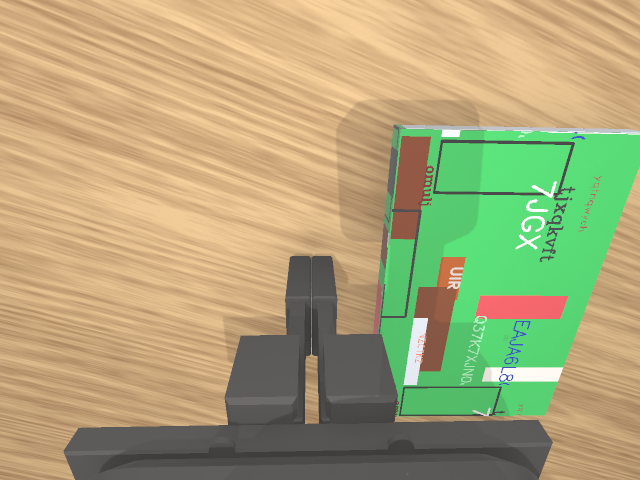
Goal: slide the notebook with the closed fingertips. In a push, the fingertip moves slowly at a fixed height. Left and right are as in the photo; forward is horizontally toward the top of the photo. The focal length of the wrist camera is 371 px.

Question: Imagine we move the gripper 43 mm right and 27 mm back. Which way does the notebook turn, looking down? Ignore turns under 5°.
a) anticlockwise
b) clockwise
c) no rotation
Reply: a
